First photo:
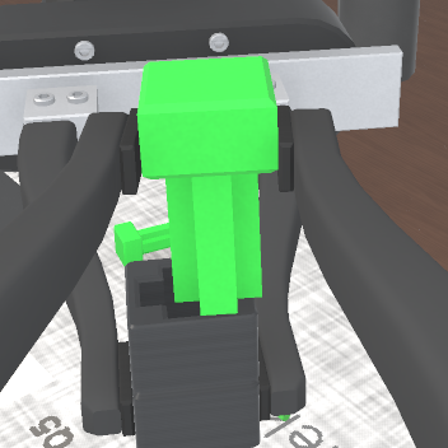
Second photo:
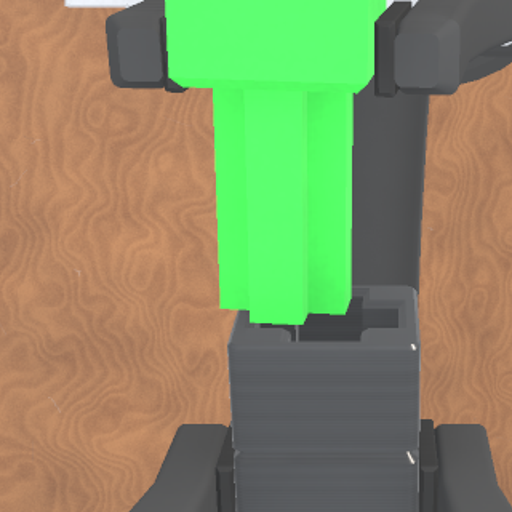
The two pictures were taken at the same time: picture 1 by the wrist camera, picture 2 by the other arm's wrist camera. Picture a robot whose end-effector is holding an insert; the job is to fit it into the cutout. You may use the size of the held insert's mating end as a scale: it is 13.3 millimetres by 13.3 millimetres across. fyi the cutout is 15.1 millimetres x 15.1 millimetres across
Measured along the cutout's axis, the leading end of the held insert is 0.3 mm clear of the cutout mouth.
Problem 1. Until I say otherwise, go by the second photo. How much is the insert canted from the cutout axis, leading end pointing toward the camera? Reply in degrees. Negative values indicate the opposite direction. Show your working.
If it were straight, the insert would be seen about 71° from end-on
It's seen about 72° from end-on
Its rear end leans 72 - 71 = 1° away from the camera, so its leading end points toward the camera
Answer: 1
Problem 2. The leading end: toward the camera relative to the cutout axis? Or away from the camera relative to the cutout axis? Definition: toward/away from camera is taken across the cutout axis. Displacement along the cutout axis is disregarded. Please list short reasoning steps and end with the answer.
The second photo: leading end at (286, 303), cutout at (327, 313)
The first photo: leading end at (218, 289), cutout at (188, 286)
Let g be the gap along the axis, d the offset away from the second photo's camera, and s the offset to the right in the second photo
s ≈ -4.3 mm
In the second photo it looks 1.1 mm out along the axis: 0.94 g + 0.34 d + 0.01 s = 1.1
In the first photo it looks -0.8 mm out along the axis: 0.85 g - 0.52 d - 0.06 s = -0.8
Solving: g = 0.3 mm, d = 2.5 mm
Answer: Away
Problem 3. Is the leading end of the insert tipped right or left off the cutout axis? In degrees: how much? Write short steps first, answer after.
Leading end at (286, 303)
30 mm back along its center line: (283, 10)
If it were straight, that would be at (276, 10)
The difference has a component of 6.5 px right
At about 10.3 px/mm, that's 6.5 / 10.3 = 0.6 mm
Its rear end leans asin(0.6 / 30) = 1° that way, so its leading end points left
Answer: Left, 1°
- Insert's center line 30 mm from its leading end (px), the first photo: (207, 110)
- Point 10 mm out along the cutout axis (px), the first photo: (185, 229)
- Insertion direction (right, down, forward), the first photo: [0.01, 0.93, 0.37]
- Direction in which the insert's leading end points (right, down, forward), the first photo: [0.03, 0.92, 0.38]
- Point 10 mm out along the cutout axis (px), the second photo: (325, 221)
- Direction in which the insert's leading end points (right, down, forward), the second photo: [-0.02, 0.91, 0.41]
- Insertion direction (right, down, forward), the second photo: [0.00, 0.91, 0.42]
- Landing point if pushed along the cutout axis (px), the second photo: (286, 306)
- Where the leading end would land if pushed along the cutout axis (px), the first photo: (218, 291)
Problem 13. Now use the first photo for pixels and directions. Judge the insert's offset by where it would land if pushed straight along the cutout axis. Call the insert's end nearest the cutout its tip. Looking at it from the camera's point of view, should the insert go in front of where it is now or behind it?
behind
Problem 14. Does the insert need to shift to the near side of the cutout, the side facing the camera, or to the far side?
far
